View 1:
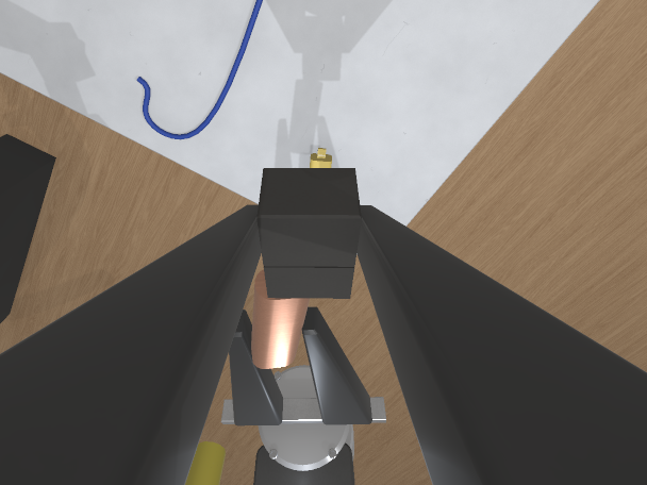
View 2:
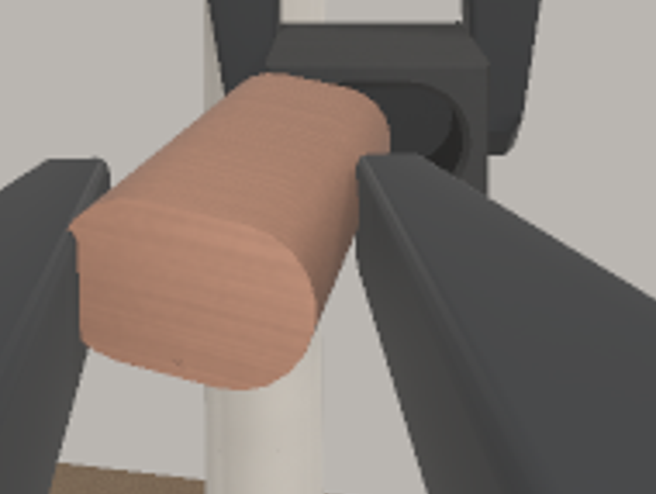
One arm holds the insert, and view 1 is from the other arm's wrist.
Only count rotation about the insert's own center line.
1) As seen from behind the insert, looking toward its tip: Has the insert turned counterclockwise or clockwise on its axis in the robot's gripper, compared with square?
clockwise

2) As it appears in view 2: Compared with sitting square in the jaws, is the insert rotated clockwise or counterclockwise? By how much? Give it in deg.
11 deg clockwise

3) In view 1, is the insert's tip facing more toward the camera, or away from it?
toward

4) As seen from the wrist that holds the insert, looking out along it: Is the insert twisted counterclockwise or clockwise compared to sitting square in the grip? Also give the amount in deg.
11 deg clockwise
